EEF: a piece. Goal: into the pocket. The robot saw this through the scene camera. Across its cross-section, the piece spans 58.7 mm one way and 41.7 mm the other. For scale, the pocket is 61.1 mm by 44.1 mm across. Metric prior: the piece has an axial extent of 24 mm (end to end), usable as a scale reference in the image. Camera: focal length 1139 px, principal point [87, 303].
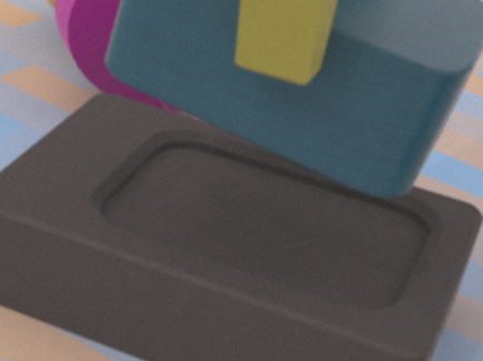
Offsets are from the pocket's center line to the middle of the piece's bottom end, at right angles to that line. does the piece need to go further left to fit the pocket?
no

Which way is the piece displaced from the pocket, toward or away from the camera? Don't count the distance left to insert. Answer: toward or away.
toward

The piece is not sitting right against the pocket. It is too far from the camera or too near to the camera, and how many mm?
Too near to the camera, by 4.8 mm.

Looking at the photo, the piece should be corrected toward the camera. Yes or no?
No

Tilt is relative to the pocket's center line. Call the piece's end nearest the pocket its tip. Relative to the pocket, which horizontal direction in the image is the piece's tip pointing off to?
Left

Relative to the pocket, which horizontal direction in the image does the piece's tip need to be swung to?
Right

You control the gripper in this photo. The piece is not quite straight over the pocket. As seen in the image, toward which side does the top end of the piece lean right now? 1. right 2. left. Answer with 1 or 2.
1
